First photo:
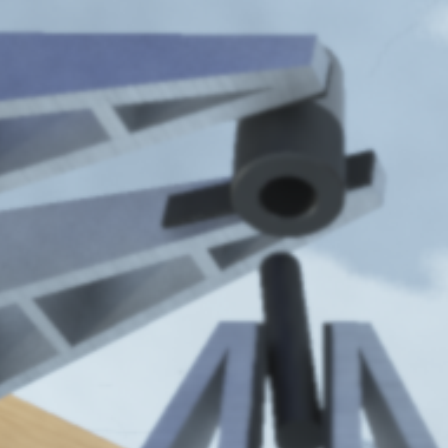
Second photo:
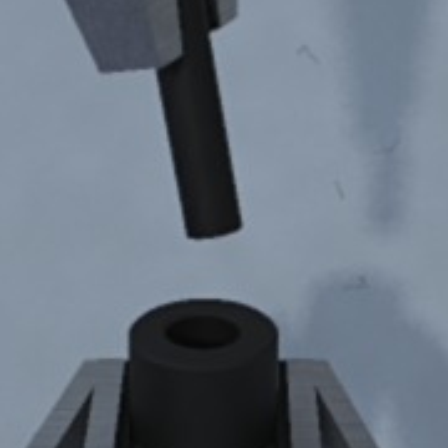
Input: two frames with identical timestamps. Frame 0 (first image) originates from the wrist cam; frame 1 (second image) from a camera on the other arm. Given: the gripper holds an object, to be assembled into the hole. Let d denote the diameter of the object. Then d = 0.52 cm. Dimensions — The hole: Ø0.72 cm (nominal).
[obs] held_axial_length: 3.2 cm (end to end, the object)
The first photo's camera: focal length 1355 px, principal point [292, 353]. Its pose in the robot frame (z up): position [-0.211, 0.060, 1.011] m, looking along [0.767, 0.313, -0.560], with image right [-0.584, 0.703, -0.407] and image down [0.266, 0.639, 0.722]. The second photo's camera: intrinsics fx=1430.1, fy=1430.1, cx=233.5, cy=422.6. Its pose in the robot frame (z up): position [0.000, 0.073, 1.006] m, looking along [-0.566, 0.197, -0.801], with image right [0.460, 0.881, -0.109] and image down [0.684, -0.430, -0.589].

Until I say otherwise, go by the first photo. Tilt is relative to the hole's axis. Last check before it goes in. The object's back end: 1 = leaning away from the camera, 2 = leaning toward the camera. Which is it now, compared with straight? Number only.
2
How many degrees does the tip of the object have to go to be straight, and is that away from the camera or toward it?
12.9°, toward the camera
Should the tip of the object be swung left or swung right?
It should be swung right.
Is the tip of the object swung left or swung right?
It's swung left.
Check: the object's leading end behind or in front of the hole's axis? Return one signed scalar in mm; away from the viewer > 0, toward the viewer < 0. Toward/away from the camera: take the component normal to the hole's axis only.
2
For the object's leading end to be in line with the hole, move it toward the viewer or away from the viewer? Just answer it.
toward
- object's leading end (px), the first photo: [280, 269]
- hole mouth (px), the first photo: [288, 198]
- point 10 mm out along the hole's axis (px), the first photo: [286, 255]
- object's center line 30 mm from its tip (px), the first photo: [298, 426]
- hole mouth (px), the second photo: [203, 330]
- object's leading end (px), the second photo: [214, 231]
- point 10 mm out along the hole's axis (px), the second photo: [202, 233]
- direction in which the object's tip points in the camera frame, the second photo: [0.17, 0.92, 0.36]
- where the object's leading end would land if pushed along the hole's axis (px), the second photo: [215, 336]
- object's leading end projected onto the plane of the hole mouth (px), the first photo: [282, 208]
